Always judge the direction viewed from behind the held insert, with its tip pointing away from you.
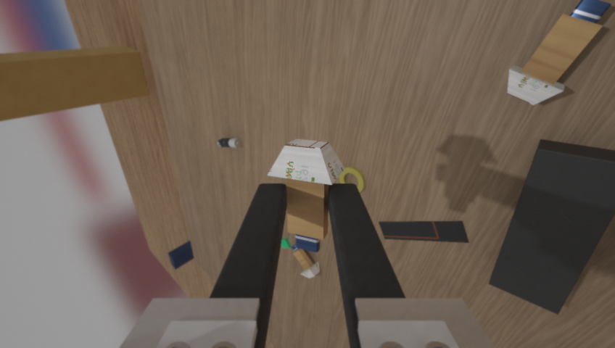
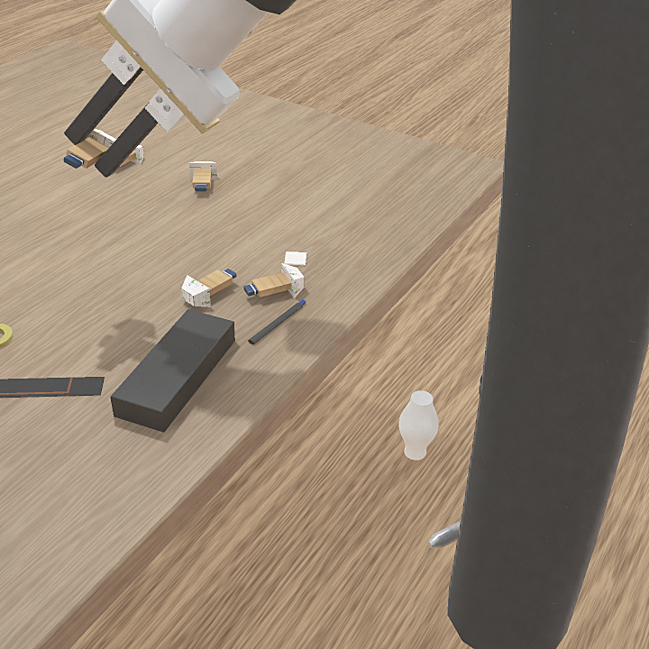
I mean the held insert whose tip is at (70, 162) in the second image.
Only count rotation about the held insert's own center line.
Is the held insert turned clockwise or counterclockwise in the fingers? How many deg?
Clockwise, 22 degrees
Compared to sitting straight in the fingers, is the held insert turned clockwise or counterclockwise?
Clockwise
